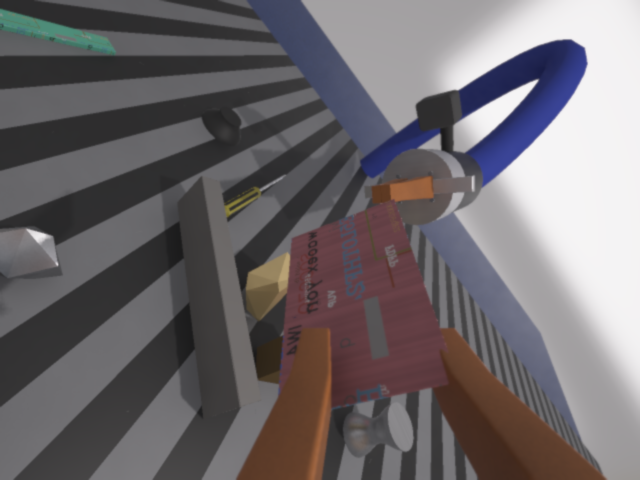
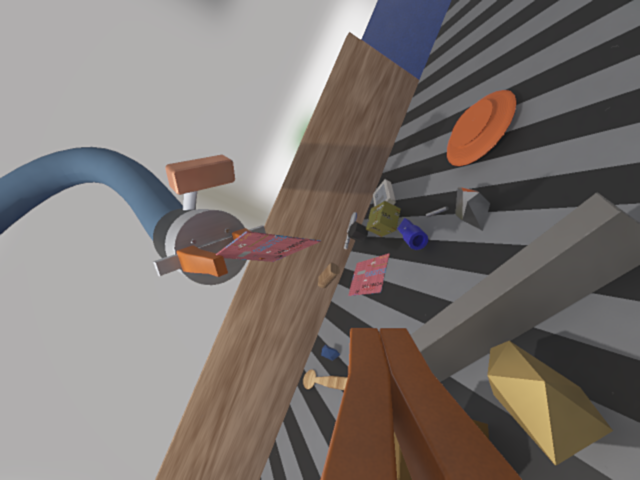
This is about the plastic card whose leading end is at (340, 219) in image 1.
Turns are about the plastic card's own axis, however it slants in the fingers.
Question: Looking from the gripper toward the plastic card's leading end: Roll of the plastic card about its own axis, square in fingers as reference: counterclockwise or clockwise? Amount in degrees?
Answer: counterclockwise, 25°

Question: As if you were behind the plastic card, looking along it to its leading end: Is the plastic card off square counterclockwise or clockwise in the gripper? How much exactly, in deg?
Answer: counterclockwise, 25°

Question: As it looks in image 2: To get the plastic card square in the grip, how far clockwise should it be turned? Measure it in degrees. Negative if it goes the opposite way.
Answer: -25
